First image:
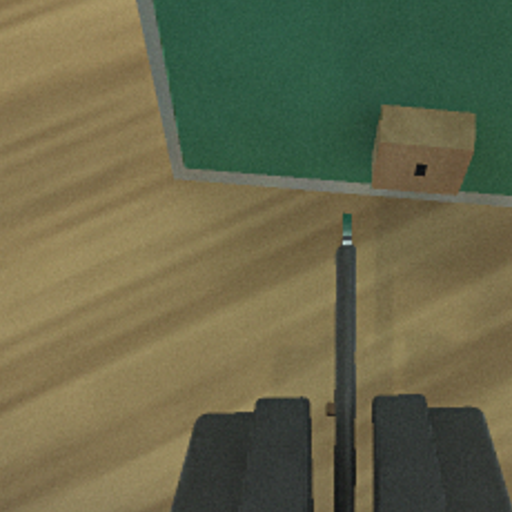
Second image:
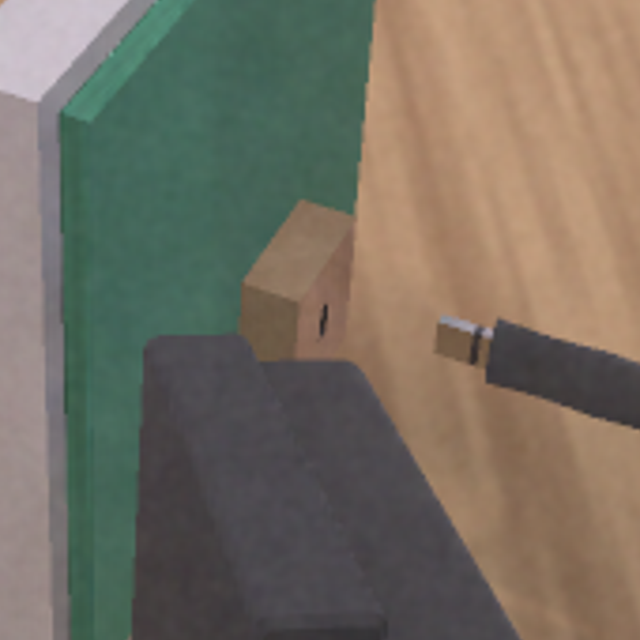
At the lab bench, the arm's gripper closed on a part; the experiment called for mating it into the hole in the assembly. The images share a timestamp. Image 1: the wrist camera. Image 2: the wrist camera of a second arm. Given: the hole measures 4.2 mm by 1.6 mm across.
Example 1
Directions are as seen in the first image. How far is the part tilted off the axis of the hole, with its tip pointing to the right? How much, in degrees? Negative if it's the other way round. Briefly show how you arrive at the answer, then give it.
Tip at (346, 218)
30 mm back along its center line: (344, 447)
If it were straight, that would be at (333, 446)
The difference has a component of 11.0 px to the right
At about 8.26 px/mm, that's 11.0 / 8.26 = 1.3 mm
Its rear end leans asin(1.3 / 30) = 2° that way, so its tip points to the left
=> -2

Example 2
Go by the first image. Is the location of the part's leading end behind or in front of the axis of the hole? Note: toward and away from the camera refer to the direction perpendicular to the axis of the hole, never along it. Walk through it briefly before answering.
The first image: tip at (346, 218), hole at (420, 170)
The second image: tip at (437, 333), hole at (323, 320)
Let g be the gap along the axis, d the offset away from the first image's camera, and s the offset to the right in the first image
s ≈ -9.9 mm
In the first image it looks 6.6 mm out along the axis: 0.9 g + 0.43 d + 0.01 s = 6.6
In the second image it looks -2.2 mm across the axis (down is positive): 0.65 d - 0.76 s = -2.2
Solving: g = 14.6 mm, d = -15.0 mm
=> in front
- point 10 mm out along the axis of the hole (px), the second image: (421, 355)
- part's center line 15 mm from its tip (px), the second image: (609, 387)
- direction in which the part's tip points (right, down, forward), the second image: [-0.90, -0.28, 0.35]
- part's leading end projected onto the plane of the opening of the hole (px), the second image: (283, 280)
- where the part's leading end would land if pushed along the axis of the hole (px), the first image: (351, 117)
